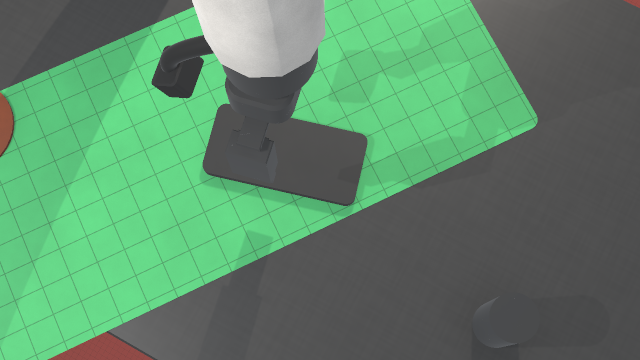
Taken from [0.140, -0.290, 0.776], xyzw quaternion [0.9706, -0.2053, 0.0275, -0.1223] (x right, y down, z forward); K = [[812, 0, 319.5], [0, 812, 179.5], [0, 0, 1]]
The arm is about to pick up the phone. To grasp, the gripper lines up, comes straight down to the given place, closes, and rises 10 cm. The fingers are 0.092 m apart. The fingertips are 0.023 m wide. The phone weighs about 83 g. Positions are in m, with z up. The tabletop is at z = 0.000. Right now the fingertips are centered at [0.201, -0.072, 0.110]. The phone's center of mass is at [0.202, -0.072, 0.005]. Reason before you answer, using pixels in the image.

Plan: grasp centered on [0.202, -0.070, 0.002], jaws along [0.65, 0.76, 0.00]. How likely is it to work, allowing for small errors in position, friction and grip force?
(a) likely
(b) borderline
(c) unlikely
Open fingertips: [270, 196] and [297, 110]
Their height above the table: 0.002 m
Way in: clear.
The fingers overlap it by 0.007 m from their tips.
Width at the pads: 0.074 m
Once gripped, the pads press on it head-on.
Weight: about 83 g
Center of mass: [285, 154], 0.002 m horizontally from the middle of where it's gripped
The pads can hold that.
Answer: a
